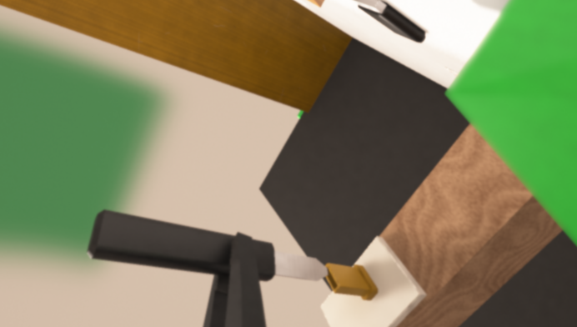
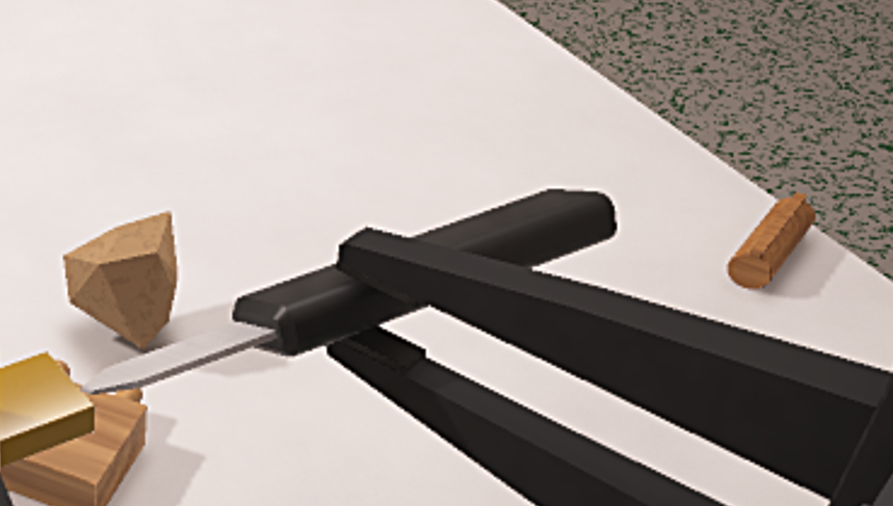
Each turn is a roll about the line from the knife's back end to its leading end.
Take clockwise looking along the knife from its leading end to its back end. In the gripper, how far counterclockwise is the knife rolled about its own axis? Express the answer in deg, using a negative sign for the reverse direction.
26
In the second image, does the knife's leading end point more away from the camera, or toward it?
toward
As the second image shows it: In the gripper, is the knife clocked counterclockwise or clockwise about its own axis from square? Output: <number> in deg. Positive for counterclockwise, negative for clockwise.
26
